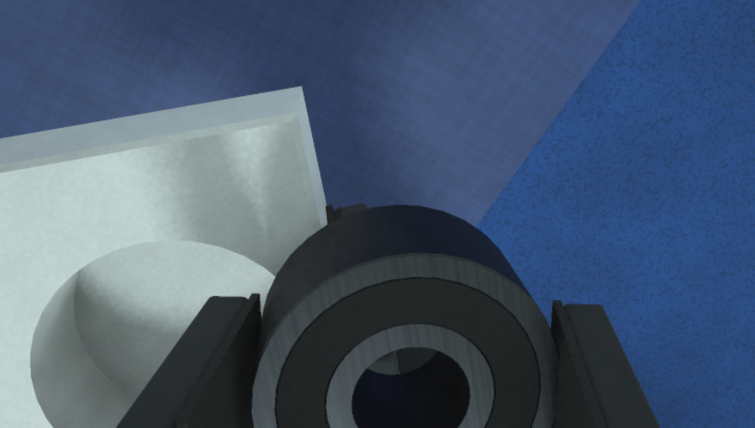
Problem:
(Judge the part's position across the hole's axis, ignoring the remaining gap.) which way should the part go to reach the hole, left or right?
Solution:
left
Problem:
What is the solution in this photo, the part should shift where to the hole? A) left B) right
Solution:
A
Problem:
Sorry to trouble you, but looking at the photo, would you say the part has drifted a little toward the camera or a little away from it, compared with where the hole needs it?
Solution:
toward
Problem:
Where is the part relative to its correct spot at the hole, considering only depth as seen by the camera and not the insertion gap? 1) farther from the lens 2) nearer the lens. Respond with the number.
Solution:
2
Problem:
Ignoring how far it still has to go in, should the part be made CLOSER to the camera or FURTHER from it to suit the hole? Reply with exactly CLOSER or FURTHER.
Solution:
FURTHER
